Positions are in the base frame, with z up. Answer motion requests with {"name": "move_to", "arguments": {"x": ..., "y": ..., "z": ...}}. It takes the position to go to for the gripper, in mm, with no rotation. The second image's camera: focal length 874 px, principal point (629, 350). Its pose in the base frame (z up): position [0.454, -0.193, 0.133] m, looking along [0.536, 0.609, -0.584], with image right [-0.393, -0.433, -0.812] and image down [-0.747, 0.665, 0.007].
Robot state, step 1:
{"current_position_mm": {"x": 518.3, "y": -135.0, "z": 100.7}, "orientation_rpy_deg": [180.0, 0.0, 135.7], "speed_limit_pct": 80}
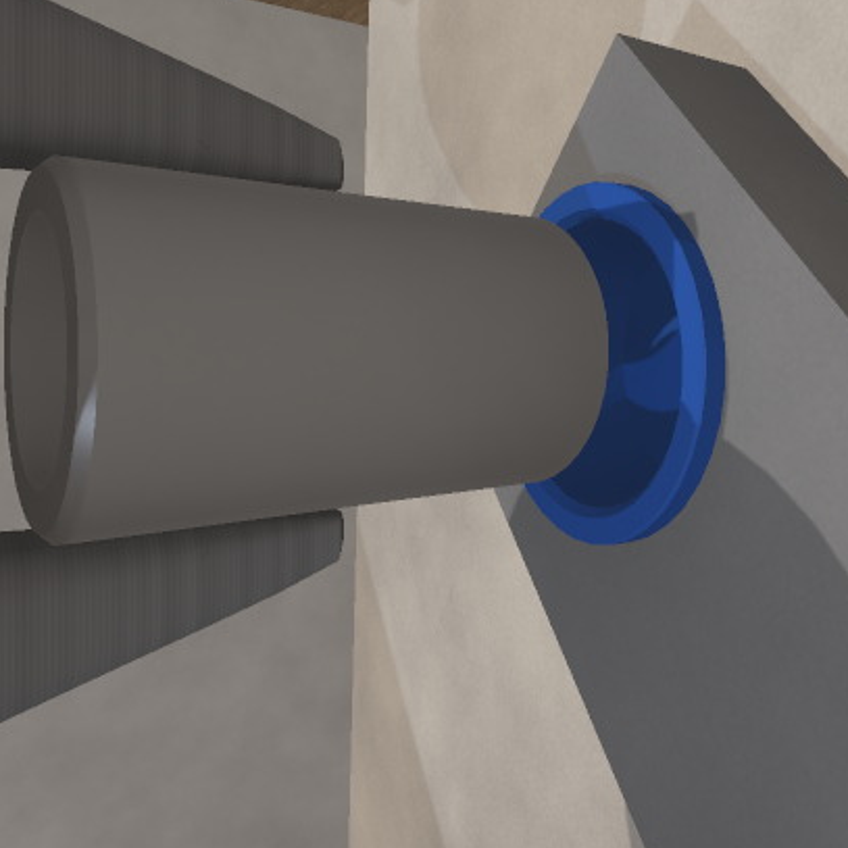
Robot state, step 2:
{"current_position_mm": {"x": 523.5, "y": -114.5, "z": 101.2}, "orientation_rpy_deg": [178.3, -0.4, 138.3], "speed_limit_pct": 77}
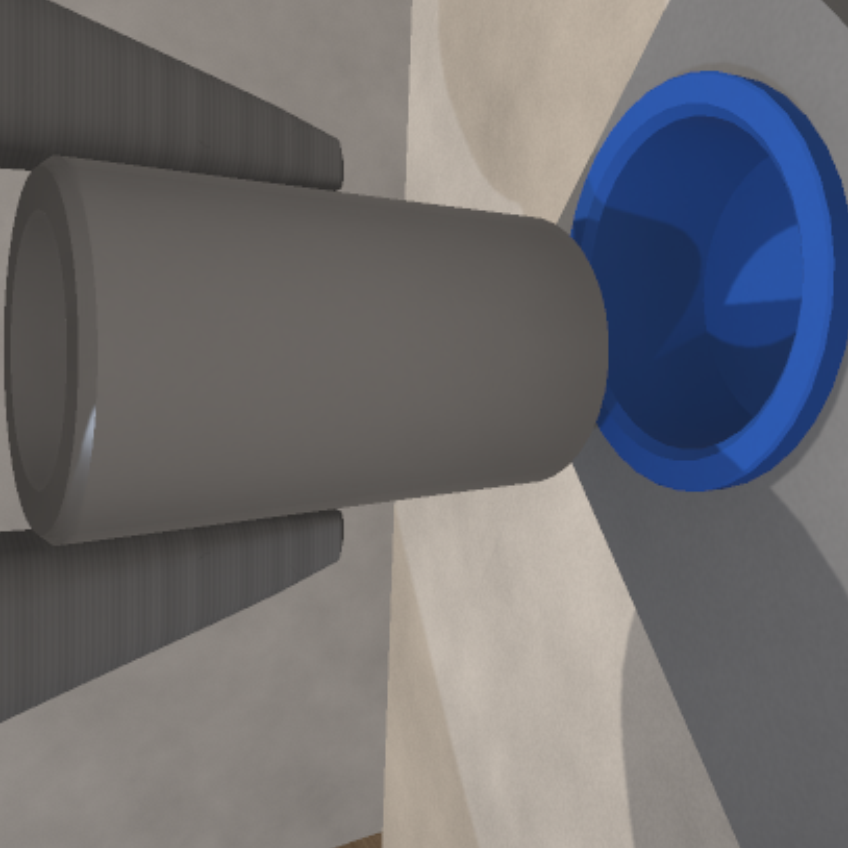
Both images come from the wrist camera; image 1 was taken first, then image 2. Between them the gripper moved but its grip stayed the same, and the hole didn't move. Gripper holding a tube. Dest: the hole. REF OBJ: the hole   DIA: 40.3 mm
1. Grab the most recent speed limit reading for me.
77%
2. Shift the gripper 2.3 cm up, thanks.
{"name": "move_to", "arguments": {"x": 523.5, "y": -114.5, "z": 124.2}}
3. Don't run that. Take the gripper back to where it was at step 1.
{"name": "move_to", "arguments": {"x": 518.3, "y": -135.0, "z": 100.7}}
